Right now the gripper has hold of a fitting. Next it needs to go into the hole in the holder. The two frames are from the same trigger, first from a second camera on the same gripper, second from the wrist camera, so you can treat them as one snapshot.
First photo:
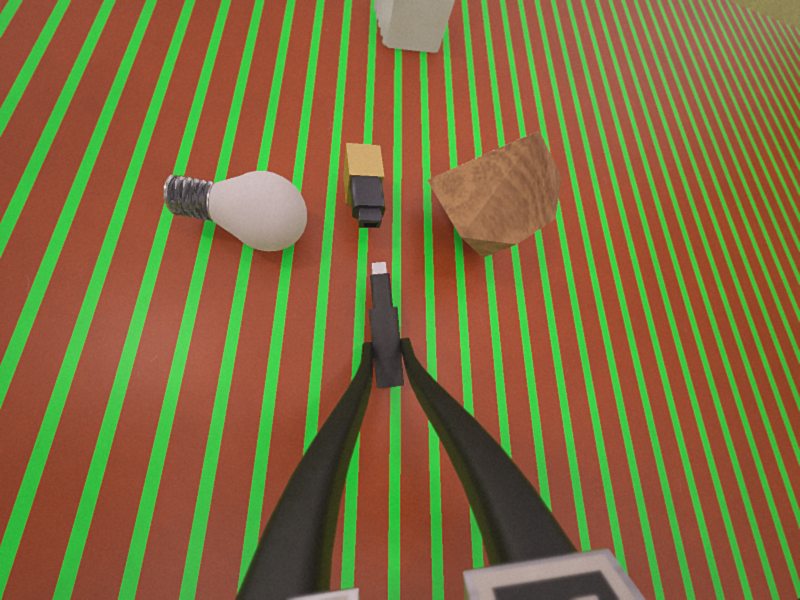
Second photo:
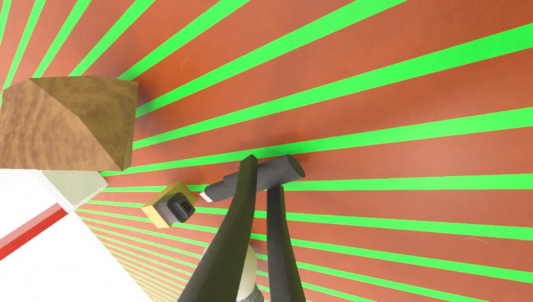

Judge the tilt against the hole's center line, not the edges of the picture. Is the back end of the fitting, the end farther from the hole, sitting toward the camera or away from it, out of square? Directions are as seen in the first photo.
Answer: Away from it
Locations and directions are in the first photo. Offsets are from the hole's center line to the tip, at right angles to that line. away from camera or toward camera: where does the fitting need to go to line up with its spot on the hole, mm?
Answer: toward camera, 2.7 mm
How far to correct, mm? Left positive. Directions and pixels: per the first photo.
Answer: 1.6 mm
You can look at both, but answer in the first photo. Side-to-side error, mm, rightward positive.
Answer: 1.6 mm
